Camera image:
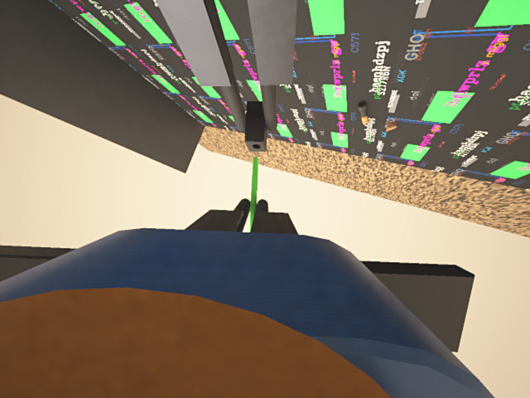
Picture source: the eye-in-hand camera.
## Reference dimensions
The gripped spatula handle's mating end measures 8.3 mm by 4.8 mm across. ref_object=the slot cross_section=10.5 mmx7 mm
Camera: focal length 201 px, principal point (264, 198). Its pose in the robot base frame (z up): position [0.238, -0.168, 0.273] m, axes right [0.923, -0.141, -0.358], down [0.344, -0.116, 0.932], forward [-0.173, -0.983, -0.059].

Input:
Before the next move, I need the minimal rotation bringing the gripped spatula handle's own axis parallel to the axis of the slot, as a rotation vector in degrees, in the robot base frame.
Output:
[0, 0, 0]

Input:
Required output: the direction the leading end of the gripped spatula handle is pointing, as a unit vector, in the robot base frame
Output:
[-0.32, 0.00, -0.95]

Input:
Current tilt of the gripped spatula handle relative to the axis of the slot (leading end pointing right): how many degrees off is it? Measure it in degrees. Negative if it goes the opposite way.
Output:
0

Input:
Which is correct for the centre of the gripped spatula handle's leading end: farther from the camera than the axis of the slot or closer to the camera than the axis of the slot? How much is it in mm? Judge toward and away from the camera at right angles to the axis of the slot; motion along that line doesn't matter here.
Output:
Hard to tell from this view: somewhere between 4.0 mm closer and 6.0 mm farther. I'd look again from closer, or from another side.

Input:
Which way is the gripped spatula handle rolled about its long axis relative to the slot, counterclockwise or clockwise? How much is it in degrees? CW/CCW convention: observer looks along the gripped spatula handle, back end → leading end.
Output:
Hard to tell from this view: somewhere between 40 deg clockwise and 9 deg counterclockwise. I'd look again from closer, or from another side.

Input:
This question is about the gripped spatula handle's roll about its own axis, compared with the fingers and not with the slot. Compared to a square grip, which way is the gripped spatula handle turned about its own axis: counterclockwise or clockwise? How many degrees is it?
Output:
Hard to tell from this view: somewhere between 0 deg and 48 deg counterclockwise. A closer look or another angle would help.
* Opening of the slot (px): (256, 146)
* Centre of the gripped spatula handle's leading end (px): (255, 157)
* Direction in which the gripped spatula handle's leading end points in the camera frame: [0.04, -0.99, 0.11]
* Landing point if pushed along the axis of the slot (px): (256, 146)
